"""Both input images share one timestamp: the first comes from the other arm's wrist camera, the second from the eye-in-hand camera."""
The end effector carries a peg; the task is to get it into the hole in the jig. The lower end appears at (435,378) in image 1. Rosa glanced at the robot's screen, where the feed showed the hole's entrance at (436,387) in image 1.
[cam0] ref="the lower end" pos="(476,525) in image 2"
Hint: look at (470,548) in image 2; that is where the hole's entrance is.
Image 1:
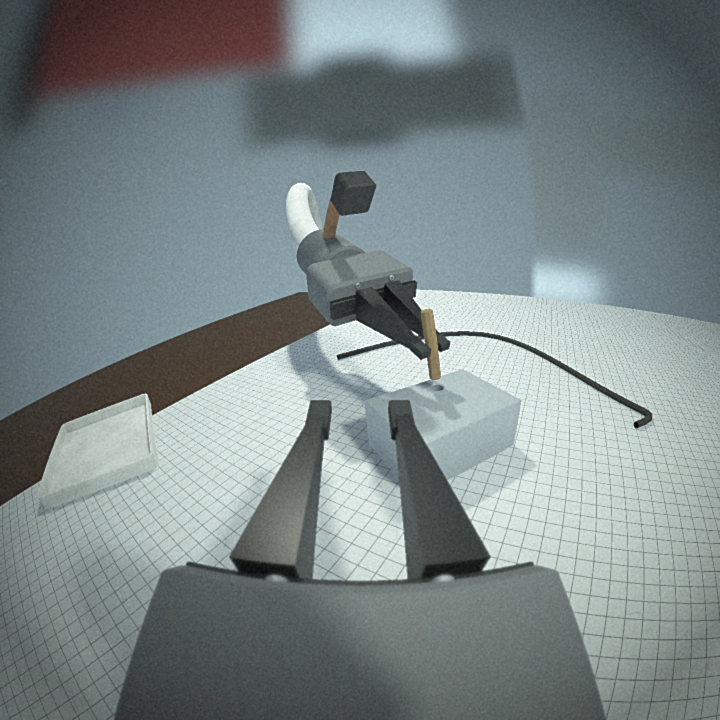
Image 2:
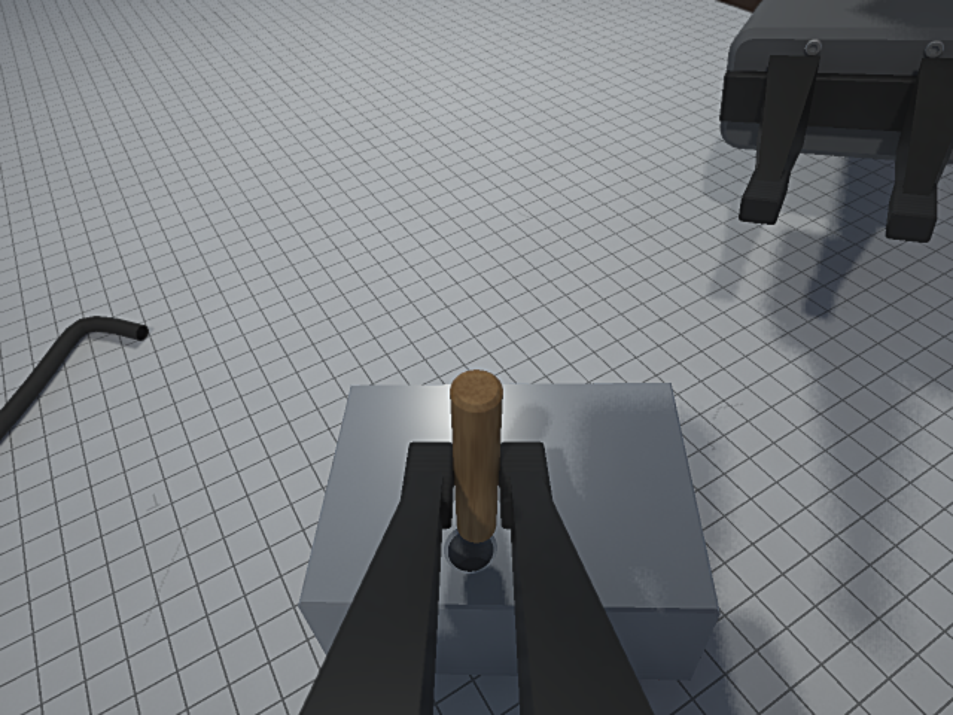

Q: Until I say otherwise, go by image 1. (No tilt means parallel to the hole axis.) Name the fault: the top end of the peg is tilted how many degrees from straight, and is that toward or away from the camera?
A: 2 degrees away from the camera

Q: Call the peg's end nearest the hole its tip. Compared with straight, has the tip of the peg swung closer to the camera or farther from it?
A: closer

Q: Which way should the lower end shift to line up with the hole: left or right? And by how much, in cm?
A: right, 0.1 cm

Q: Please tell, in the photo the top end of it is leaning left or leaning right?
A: left

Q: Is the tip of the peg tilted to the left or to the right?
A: The tip is tilted to the right.

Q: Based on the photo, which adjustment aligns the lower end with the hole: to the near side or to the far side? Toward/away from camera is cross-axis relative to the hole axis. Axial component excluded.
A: far side

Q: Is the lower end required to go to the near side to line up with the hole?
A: no
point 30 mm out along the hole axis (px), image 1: (436,350)
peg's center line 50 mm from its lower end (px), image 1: (427,313)
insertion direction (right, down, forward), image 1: [0.10, 0.92, 0.38]
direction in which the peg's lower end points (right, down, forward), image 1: [0.19, 0.93, 0.32]
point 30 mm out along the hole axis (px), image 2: (460,475)
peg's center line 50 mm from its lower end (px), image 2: (476,396)
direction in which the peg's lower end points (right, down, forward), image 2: [0.00, 0.64, 0.77]
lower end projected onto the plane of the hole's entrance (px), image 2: (478,544)
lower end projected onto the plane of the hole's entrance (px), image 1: (435,388)
